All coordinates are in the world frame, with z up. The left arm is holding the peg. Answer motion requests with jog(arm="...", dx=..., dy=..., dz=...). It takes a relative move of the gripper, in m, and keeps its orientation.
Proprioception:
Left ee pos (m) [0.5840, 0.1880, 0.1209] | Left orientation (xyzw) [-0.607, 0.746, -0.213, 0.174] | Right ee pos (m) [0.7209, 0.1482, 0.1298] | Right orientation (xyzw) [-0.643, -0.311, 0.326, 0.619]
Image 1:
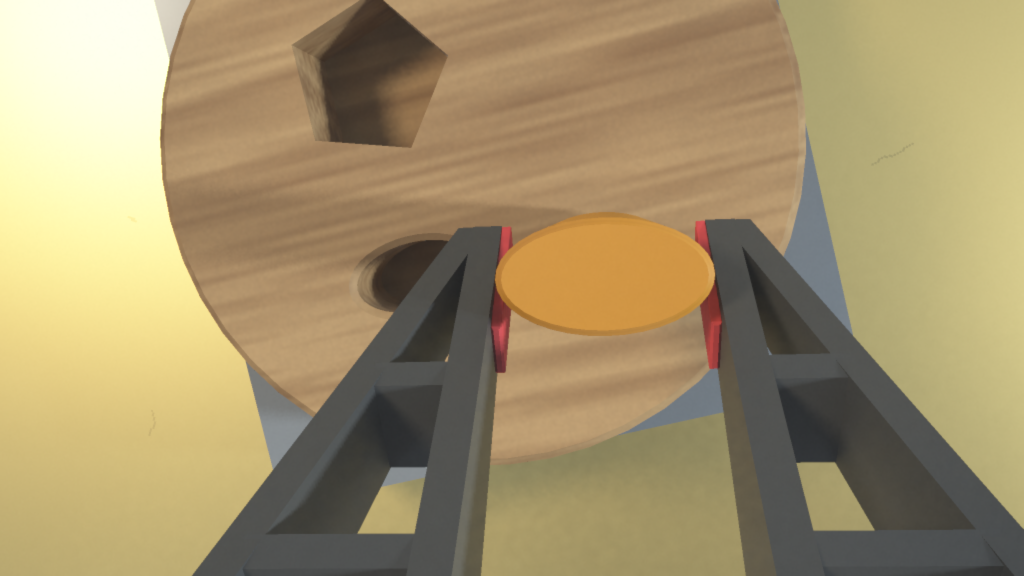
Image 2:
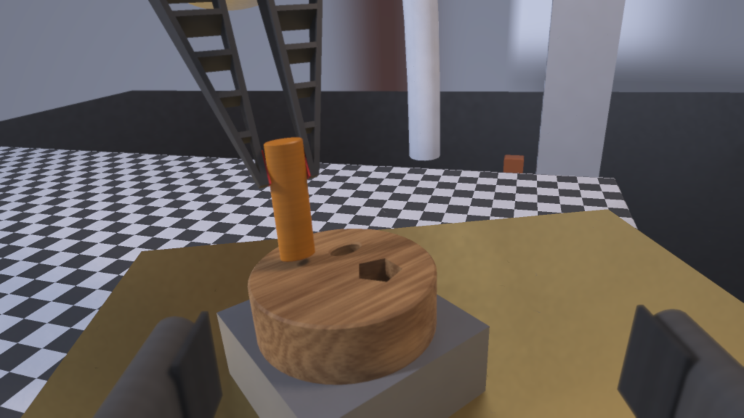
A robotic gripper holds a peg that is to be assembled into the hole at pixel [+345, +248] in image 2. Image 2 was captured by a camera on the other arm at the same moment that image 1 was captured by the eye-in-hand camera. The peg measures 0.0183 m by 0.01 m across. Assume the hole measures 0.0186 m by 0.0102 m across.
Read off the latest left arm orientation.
[-0.607, 0.746, -0.213, 0.174]
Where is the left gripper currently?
[0.5840, 0.1880, 0.1209]
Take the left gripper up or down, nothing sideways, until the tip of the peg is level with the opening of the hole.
jog(arm="left", dx=0.0000, dy=0.0000, dz=-0.0047)
